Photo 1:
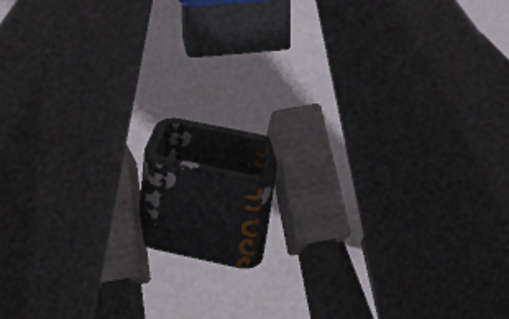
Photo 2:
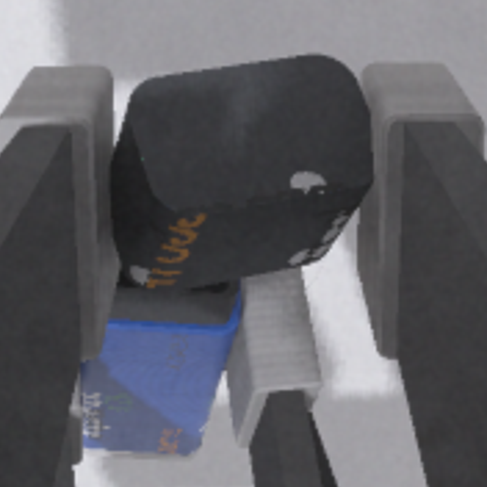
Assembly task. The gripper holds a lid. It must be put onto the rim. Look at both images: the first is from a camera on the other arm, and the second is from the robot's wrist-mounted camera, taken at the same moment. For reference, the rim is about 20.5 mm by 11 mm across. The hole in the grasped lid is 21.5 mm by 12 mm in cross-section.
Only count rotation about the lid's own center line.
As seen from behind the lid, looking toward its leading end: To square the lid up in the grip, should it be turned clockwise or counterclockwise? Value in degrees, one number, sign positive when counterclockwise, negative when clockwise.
-17
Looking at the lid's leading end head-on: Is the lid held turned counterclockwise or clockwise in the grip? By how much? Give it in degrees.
17 degrees clockwise
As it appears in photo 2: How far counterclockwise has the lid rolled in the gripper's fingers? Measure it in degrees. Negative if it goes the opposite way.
17
